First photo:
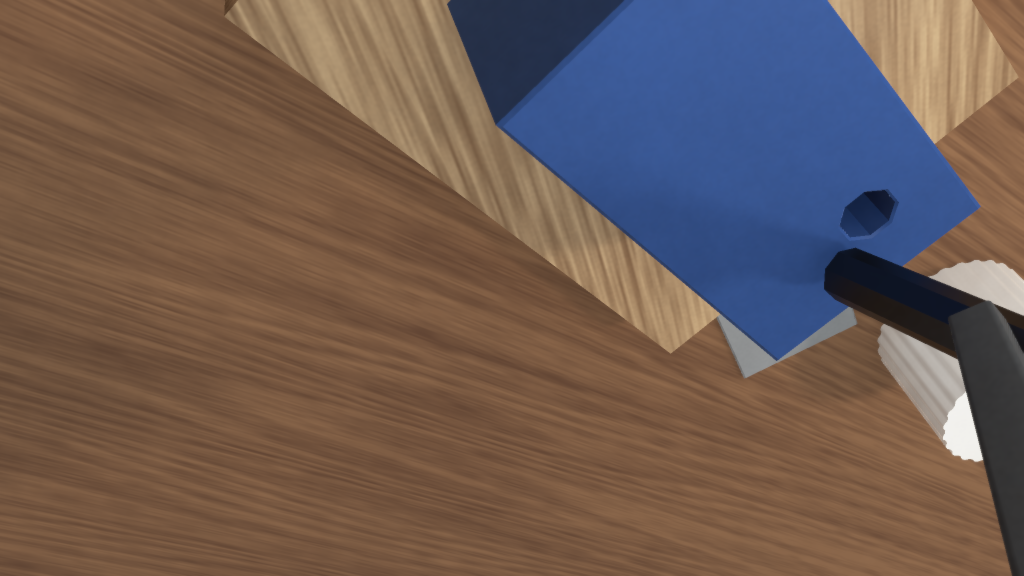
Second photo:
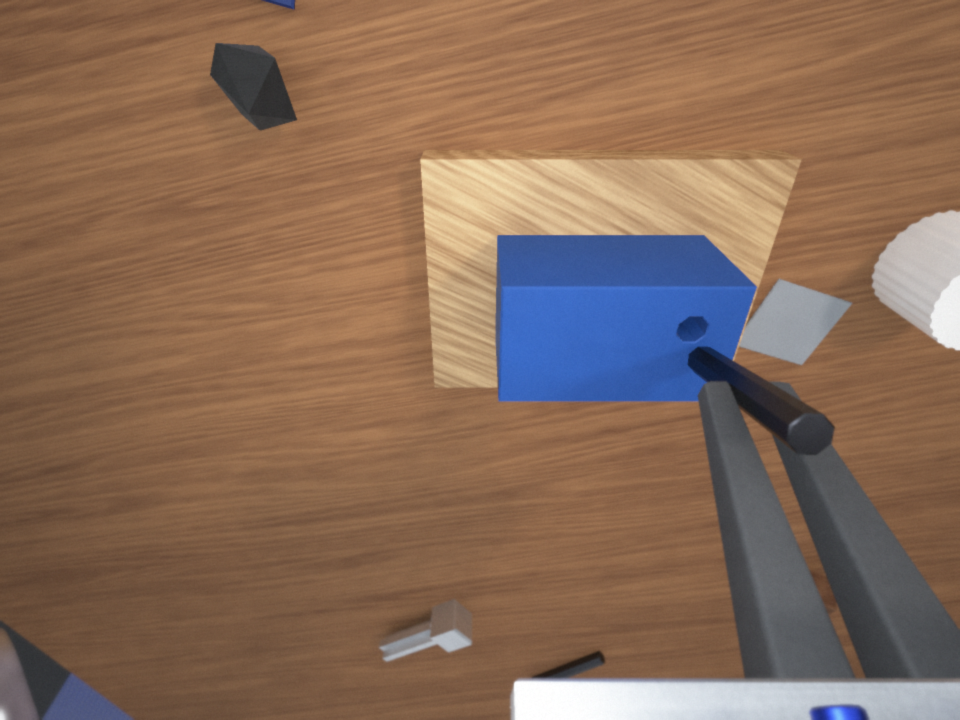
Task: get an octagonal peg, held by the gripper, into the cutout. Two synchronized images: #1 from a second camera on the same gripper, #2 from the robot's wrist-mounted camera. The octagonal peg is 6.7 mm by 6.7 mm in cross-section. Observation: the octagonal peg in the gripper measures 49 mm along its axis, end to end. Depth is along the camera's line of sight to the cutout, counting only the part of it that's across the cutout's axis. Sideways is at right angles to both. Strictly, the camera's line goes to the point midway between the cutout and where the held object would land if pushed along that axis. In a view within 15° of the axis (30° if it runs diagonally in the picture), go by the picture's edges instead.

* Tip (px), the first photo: (843, 273)
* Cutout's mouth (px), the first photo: (868, 215)
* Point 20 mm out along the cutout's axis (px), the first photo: (956, 314)
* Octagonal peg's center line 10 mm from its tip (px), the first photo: (900, 298)
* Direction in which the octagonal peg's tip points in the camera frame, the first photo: [-0.39, -0.32, 0.86]
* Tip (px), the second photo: (701, 359)
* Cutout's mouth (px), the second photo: (692, 330)
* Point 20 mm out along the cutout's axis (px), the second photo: (725, 378)
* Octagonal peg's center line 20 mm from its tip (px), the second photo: (734, 382)
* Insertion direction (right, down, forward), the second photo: [0.00, -0.56, 0.83]
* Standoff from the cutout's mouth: 2.5 mm
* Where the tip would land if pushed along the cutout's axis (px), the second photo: (698, 354)
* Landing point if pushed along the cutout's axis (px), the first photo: (834, 262)

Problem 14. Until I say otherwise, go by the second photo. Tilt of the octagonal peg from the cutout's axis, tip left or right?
Left

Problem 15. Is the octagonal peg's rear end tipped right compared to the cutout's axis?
Yes

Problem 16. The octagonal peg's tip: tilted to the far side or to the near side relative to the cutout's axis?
Far side

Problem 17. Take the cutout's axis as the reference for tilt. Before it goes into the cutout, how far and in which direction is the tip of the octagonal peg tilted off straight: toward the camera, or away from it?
19° away from the camera

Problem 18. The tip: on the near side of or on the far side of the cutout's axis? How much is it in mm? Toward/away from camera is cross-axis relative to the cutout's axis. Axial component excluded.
Far side, 7.4 mm

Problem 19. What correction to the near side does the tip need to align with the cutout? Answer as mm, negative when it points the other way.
+7.4

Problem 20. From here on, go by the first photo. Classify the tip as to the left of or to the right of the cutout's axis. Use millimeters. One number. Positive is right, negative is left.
-6.9

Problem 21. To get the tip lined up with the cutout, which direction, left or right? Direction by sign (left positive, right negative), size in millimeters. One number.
-6.9
